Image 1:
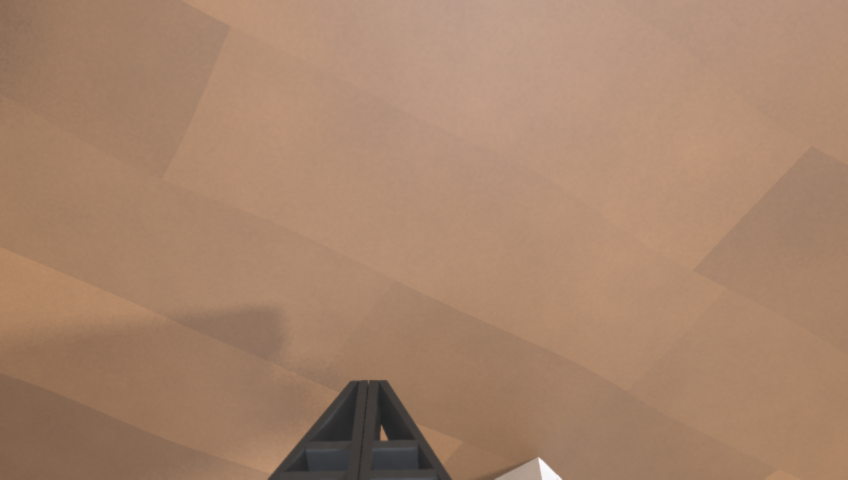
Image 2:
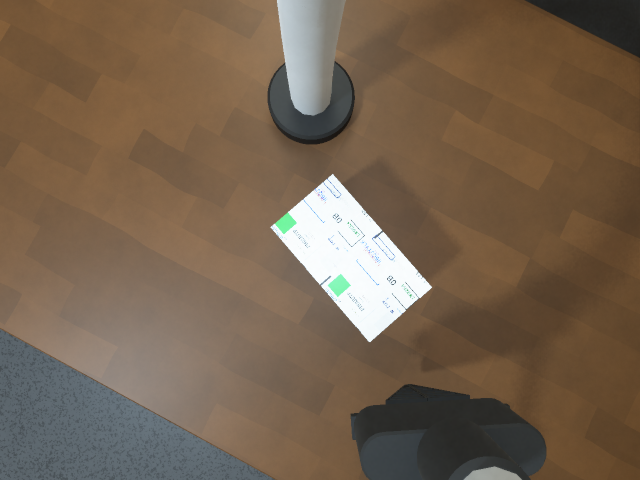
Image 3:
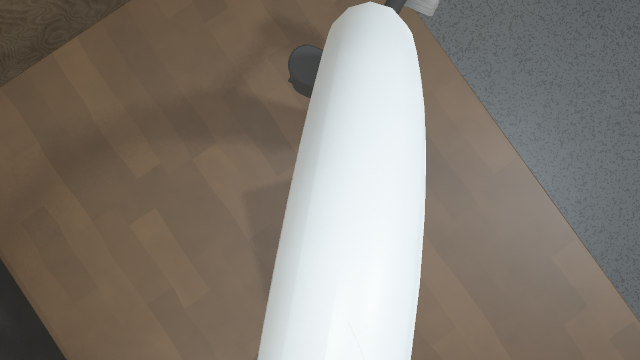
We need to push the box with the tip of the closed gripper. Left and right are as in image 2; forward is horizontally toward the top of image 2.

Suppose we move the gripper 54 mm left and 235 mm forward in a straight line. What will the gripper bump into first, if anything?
The box
